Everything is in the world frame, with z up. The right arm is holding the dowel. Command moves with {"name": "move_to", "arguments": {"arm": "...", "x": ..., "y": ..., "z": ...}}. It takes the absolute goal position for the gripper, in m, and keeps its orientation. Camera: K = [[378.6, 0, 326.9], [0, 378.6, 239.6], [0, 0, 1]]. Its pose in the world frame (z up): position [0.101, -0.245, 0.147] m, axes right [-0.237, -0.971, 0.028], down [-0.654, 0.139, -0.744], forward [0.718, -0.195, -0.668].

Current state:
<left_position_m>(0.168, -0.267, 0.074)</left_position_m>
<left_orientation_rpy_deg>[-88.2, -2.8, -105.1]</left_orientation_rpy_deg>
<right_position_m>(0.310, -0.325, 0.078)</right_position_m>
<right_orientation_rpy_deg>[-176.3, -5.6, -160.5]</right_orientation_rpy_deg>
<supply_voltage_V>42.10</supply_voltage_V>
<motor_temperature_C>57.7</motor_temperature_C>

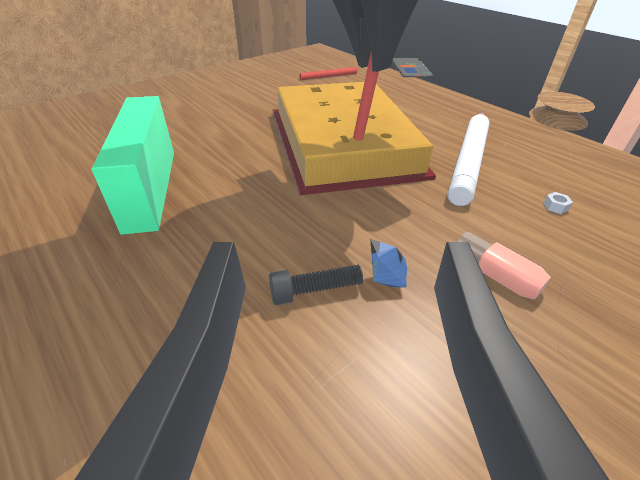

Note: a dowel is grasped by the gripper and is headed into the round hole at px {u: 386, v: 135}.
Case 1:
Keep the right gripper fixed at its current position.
{"name": "move_to", "arguments": {"arm": "right", "x": 0.310, "y": -0.325, "z": 0.078}}
